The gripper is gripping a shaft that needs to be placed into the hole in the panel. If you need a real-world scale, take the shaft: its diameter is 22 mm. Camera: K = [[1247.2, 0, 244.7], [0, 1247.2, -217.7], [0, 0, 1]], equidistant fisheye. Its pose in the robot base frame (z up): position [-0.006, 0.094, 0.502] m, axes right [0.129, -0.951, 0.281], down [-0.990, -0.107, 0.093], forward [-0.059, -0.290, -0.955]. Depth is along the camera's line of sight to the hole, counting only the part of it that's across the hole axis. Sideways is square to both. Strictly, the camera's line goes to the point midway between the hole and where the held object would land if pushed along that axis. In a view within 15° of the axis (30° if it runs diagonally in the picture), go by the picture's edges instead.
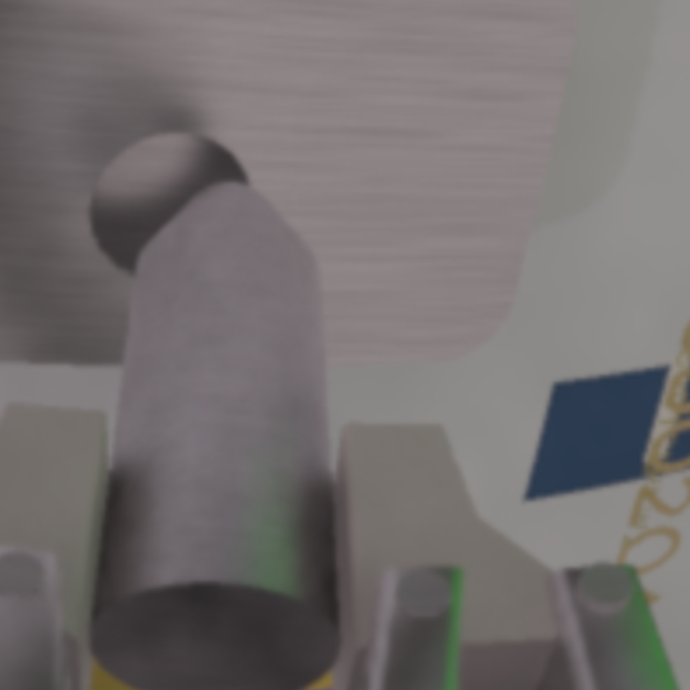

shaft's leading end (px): (230, 215)
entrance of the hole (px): (172, 209)
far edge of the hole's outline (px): (209, 269)
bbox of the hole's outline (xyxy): [89, 133, 252, 282]
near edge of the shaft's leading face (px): (211, 185)
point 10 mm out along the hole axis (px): (189, 240)
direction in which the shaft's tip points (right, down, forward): [0.01, -0.31, 0.95]
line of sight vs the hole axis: 28.0°
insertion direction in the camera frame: [-0.28, -0.09, 0.96]
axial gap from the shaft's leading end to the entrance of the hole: 14 mm
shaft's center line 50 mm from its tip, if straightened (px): (376, 428)
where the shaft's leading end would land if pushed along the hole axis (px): (203, 174)
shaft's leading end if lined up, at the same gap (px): (196, 252)
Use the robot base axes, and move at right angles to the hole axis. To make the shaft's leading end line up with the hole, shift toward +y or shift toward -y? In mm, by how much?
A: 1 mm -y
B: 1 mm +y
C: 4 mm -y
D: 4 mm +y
D
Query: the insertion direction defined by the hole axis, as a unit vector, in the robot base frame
[0.00, 0.00, -1.00]
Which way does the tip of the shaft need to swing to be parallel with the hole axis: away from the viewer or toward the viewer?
away
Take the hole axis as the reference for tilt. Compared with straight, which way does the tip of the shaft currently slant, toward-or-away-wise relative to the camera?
Toward the camera
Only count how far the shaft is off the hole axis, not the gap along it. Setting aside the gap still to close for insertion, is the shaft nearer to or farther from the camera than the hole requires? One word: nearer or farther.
nearer
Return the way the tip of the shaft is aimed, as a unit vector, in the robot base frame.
[0.25, -0.25, -0.93]
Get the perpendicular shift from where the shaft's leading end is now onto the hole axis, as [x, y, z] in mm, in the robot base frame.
[-5.4, 3.8, 0.0]
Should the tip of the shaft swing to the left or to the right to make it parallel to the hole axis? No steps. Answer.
left
